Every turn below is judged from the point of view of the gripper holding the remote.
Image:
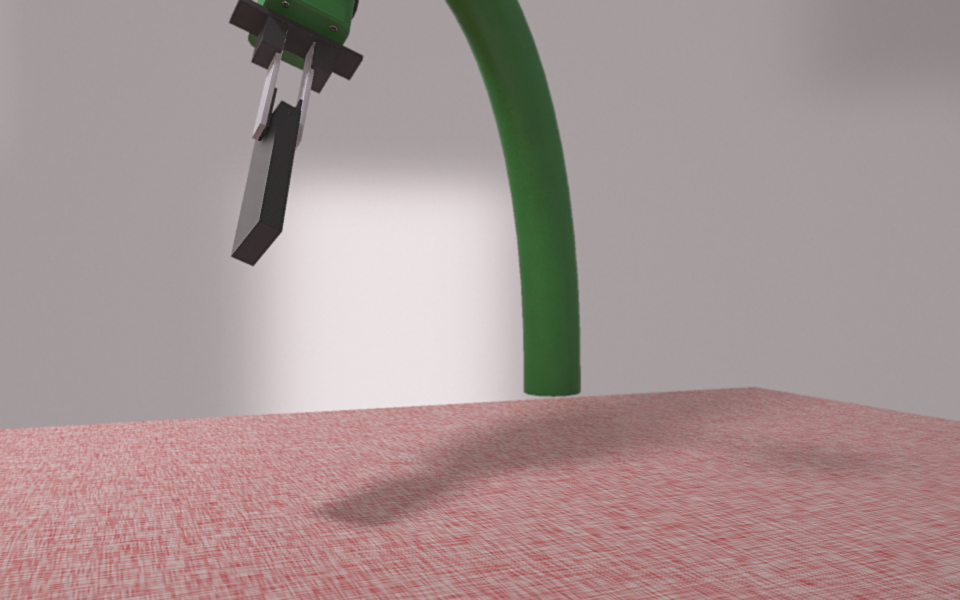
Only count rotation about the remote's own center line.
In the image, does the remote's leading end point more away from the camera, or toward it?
Toward

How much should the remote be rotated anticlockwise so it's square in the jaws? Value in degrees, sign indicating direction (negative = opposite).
-6
